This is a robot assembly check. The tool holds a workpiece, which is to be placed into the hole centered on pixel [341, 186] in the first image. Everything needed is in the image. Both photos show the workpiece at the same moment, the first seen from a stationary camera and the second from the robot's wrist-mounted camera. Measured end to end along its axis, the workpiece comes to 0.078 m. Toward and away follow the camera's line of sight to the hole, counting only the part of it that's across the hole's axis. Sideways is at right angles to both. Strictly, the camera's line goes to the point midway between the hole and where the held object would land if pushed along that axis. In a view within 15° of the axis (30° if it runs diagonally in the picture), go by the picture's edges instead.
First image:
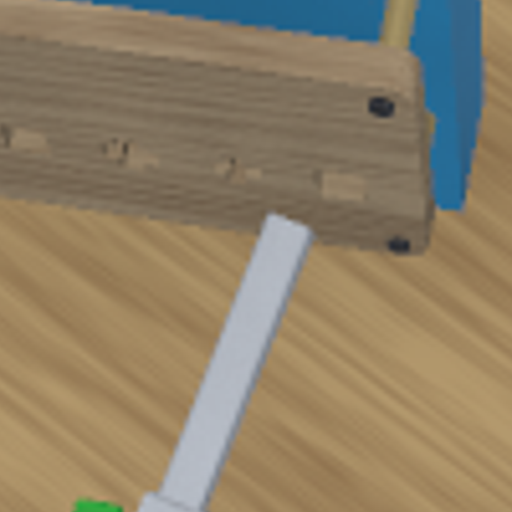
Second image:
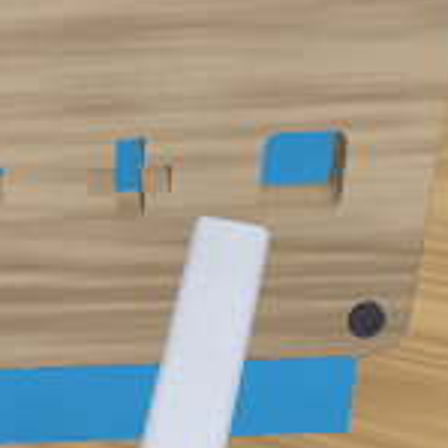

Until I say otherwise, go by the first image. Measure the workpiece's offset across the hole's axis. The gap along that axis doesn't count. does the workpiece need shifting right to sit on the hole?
yes
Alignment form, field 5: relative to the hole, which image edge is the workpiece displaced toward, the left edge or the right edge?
Left edge
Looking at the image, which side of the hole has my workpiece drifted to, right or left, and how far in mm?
Left, 7.2 mm
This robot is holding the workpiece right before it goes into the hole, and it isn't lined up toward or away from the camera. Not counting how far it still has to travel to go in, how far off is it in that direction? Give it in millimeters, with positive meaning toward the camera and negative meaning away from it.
-7.3 mm
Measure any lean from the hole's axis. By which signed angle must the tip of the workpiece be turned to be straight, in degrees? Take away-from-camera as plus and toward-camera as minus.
+21°
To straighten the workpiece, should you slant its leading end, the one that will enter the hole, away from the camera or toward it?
away
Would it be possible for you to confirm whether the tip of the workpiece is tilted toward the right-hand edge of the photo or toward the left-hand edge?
It is tilted toward the right-hand edge.
